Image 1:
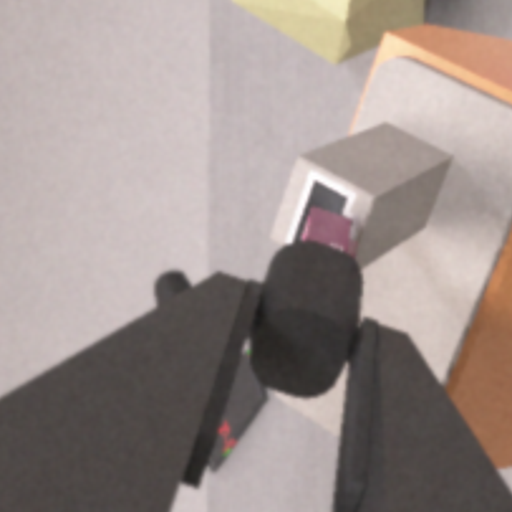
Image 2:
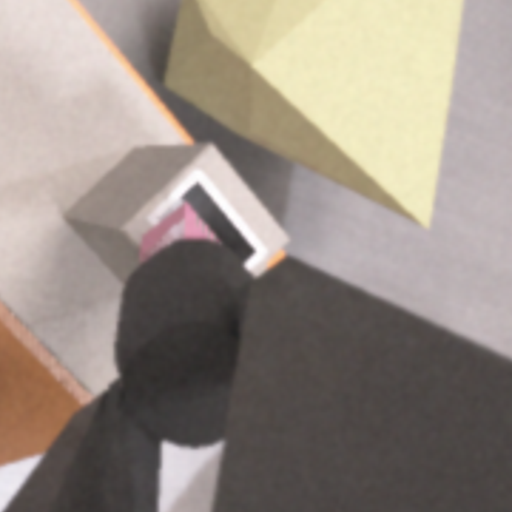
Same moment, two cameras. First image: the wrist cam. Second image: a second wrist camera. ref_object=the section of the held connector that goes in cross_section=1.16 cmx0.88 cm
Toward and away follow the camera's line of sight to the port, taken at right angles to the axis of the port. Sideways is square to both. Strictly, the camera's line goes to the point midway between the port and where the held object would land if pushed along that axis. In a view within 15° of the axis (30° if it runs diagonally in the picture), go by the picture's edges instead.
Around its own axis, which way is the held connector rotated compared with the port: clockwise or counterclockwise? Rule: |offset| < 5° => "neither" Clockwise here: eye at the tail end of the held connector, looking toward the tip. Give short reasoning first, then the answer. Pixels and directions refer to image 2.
Across its tip, its midline runs from [166, 275] to [223, 231]
Matched to the port, that would run from [166, 275] to [224, 231]
So it's rolled about 0°
Answer: neither
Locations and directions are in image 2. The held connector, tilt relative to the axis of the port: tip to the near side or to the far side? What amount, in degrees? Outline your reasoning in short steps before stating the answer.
Tip at [195, 253]
30 mm back along its center line: [194, 367]
If it were straight, that would be at [292, 277]
The difference has a component of 66.2 px to the near side
At about 9.73 px/mm, that's 66.2 / 9.73 = 6.8 mm
Its tail end leans asin(6.8 / 30) = 13° that way, so its tip points to the far side
Answer: Far side, 13°
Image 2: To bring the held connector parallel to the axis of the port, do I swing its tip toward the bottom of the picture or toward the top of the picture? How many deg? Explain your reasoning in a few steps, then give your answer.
Tip at [195, 253]
30 mm back along its center line: [194, 367]
If it were straight, that would be at [292, 277]
The difference has a component of 108.7 px toward the bottom of the picture
At about 10.46 px/mm, that's 108.7 / 10.46 = 10.4 mm
Its tail end leans asin(10.4 / 30) = 20° that way, so its tip points toward the top of the picture
Answer: Down, 20°
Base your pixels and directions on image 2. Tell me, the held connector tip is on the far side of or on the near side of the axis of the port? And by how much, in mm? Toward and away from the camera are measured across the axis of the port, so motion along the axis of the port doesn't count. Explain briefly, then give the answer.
Image 2: tip at [195, 253], port at [208, 235]
Image 1: tip at [321, 243], port at [320, 218]
Let g be the gap along the axis, d the offset away from image 2's camera, and s the offset downward in image 2
s ≈ 2.5 mm
In image 2 it looks -1.1 mm out along the axis: 0.32 g + 0.95 d - 0.03 s = -1.1
In image 1 it looks 1.7 mm out along the axis: 0.53 g - 0.23 d - 0.82 s = 1.7
Solving: g = 5.8 mm, d = -3.0 mm
Answer: Near side, 3.0 mm
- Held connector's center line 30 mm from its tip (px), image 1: [302, 338]
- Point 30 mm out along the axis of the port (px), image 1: [219, 270]
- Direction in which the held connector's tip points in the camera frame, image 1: [0.02, -0.26, 0.97]
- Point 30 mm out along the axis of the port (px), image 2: [303, 253]
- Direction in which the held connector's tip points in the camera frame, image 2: [0.00, -0.47, 0.88]
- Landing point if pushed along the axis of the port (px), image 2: [180, 250]
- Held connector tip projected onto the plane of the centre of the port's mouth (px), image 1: [337, 234]
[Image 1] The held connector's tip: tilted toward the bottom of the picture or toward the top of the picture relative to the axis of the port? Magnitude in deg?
Up, 18°
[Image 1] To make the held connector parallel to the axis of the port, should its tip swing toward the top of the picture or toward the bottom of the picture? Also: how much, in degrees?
Down, 18°
